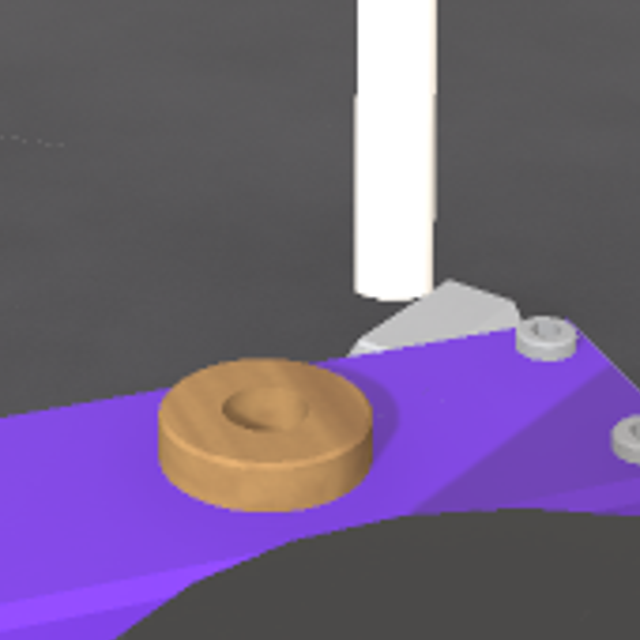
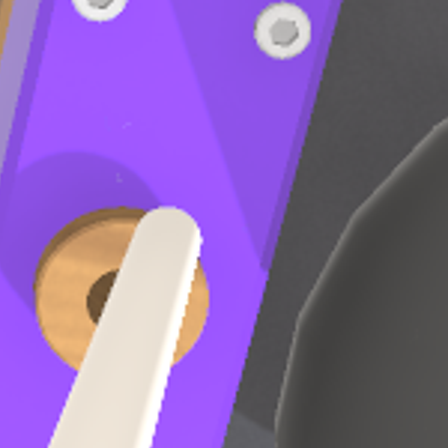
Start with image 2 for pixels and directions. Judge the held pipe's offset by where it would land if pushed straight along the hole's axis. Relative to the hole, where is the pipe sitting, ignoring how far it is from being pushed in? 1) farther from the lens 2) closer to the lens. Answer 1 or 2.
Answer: 2

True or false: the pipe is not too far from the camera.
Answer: True

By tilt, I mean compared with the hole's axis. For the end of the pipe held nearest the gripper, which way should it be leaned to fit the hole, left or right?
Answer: right

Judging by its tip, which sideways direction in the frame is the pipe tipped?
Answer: Right

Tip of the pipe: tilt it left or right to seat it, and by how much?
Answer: Left by 8.0°

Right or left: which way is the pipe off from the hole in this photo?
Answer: It's off to the right.

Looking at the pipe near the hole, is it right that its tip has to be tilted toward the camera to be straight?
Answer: Yes
